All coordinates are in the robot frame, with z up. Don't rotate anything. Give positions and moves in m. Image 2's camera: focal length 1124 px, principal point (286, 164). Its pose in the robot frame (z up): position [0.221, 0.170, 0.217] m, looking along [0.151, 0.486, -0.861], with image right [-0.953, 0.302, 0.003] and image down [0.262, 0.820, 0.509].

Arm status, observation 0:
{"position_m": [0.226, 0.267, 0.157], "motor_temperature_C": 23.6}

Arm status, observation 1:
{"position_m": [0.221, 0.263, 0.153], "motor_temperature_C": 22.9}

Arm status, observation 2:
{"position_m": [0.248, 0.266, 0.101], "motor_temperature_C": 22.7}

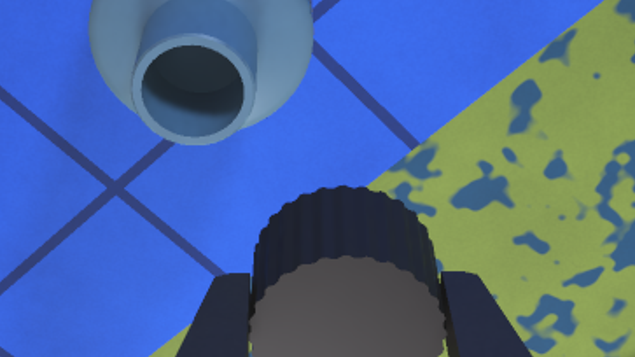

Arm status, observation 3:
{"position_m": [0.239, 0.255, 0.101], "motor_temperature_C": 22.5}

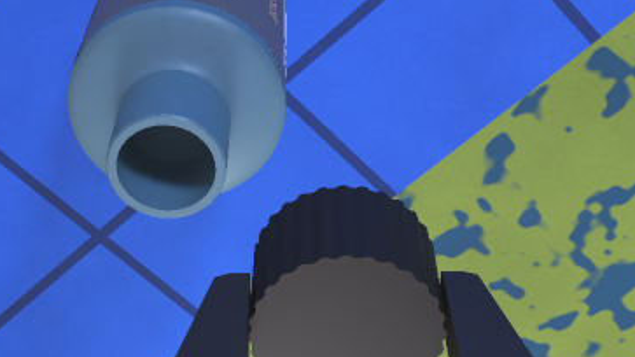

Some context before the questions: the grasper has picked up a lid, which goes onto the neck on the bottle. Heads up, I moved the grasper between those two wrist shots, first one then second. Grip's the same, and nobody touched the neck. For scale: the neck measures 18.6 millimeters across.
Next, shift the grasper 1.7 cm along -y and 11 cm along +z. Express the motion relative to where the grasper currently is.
[0.000, -0.017, 0.110]
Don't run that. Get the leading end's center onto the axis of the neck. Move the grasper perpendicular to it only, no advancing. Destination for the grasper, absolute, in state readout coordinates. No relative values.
[0.264, 0.247, 0.101]
